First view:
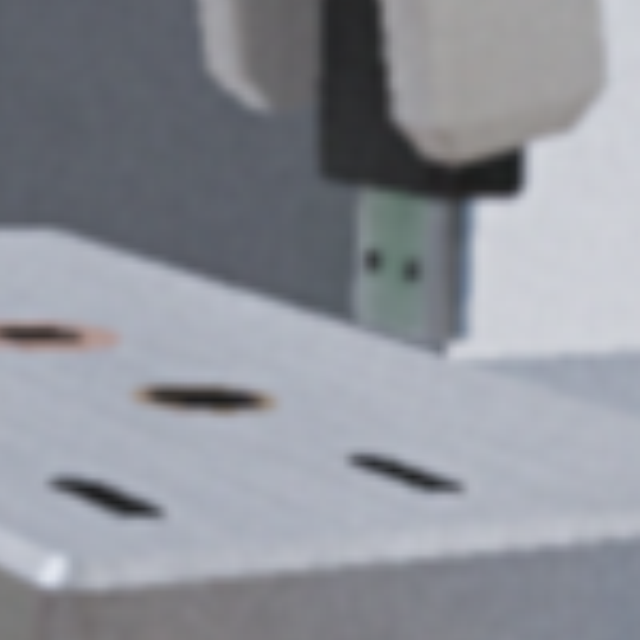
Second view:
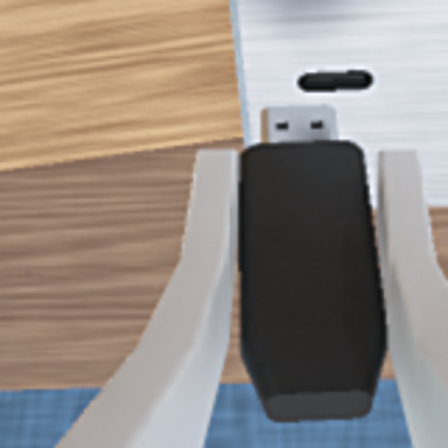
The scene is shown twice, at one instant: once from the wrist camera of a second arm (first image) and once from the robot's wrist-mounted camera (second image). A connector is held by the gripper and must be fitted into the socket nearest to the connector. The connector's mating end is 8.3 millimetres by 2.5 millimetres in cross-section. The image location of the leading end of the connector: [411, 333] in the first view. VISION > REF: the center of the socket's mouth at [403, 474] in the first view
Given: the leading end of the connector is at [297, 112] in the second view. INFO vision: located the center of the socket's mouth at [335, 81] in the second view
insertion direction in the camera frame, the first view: [-0.06, 0.97, 0.25]
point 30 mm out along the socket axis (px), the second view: [345, 298]
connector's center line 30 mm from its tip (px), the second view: [315, 355]
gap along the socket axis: 0.82 cm
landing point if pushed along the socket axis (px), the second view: [297, 62]
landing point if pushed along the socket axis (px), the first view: [399, 497]
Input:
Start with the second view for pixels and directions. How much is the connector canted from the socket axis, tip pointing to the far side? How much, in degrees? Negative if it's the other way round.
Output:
0
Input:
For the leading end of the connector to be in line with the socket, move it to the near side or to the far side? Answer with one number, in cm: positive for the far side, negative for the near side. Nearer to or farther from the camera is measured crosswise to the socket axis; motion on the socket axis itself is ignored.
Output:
0.31
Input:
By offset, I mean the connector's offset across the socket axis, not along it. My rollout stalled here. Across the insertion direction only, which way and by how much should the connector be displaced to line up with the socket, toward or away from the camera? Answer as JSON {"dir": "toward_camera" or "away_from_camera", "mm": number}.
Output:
{"dir": "away_from_camera", "mm": 3.1}
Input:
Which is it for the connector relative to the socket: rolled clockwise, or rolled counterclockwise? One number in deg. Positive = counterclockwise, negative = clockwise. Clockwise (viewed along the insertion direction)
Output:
-3
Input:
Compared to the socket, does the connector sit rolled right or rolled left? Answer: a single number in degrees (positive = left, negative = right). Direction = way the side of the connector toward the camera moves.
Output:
-3
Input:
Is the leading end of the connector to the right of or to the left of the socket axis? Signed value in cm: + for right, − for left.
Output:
-0.43
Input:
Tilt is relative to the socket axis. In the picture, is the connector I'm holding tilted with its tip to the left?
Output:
Yes
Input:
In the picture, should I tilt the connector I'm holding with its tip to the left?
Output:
No
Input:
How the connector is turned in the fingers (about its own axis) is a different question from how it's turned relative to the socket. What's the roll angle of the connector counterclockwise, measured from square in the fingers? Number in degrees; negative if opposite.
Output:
0
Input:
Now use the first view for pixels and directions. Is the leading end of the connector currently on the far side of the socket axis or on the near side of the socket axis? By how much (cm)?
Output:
near side, 0.53 cm
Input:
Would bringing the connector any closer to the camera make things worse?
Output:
Yes
